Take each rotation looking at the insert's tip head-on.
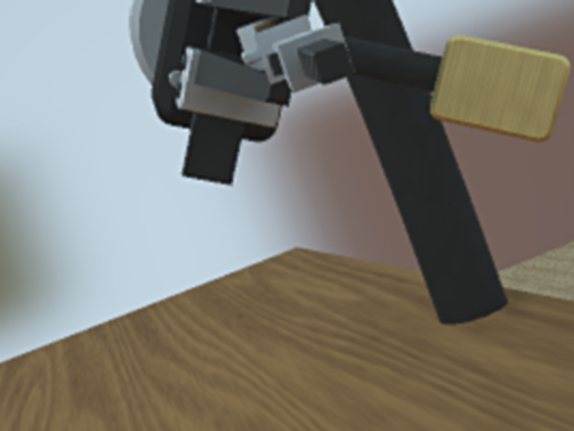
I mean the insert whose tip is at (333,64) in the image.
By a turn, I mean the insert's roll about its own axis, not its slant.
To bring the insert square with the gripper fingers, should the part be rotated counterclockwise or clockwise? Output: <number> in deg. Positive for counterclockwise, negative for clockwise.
-31.6

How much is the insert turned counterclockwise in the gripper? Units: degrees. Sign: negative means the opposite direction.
31.6
